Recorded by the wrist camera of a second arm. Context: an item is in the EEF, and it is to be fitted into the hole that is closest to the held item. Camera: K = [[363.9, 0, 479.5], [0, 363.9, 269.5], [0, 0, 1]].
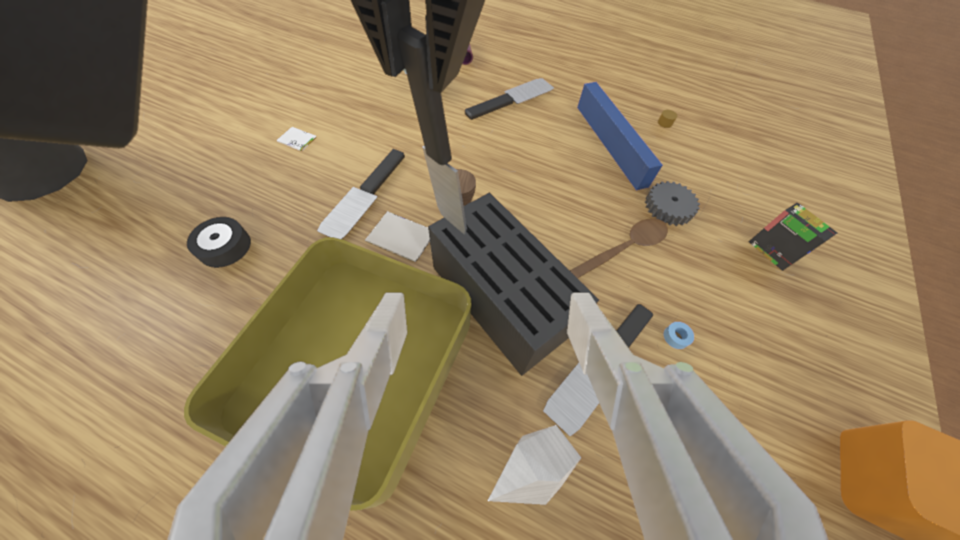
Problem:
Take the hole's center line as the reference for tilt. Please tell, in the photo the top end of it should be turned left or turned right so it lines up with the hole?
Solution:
right

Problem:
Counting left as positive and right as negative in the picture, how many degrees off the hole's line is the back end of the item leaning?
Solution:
5.9°

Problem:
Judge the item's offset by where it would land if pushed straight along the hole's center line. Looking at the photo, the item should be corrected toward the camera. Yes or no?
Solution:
Yes

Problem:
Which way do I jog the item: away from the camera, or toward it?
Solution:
toward

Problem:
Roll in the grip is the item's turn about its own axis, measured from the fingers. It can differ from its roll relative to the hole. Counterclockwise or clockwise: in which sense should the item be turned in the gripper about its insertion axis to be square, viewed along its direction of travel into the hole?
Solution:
Counterclockwise

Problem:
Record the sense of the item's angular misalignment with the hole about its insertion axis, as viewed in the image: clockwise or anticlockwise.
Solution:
anticlockwise

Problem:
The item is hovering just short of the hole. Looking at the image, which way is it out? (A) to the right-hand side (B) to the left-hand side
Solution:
B
